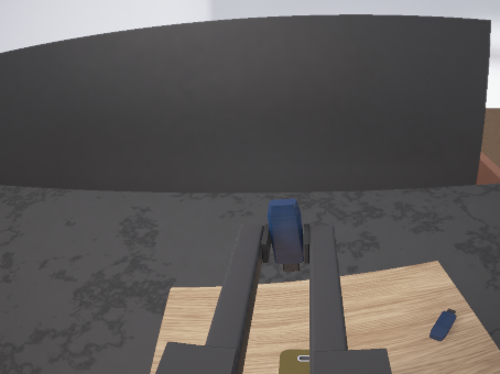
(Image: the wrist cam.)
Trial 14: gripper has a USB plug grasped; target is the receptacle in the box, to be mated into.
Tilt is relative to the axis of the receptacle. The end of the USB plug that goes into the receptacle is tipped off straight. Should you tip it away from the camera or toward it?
toward

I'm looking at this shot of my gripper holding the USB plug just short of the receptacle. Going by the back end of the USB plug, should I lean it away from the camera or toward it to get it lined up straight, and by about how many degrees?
Away from the camera, 2°

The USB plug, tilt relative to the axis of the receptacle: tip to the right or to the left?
Right

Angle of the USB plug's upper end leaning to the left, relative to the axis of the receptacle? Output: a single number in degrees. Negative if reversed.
3

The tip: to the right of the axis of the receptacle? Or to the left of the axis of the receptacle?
Left

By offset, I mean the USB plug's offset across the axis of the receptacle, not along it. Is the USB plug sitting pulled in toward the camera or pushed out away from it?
Pushed out away from the camera, 6 mm.

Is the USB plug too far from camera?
Yes

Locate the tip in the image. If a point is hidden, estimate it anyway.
(291, 270)

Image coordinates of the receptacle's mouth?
(306, 358)

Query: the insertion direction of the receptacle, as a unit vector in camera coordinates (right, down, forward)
[0.03, 0.95, 0.31]

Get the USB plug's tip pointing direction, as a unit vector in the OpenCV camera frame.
[0.08, 0.93, 0.35]

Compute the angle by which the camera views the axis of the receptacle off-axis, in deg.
37

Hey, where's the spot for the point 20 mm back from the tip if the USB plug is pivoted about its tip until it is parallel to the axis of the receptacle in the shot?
(289, 237)

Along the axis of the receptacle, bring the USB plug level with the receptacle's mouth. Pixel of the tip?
(297, 351)

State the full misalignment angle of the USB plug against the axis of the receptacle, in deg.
4

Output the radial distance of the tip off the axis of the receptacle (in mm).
8
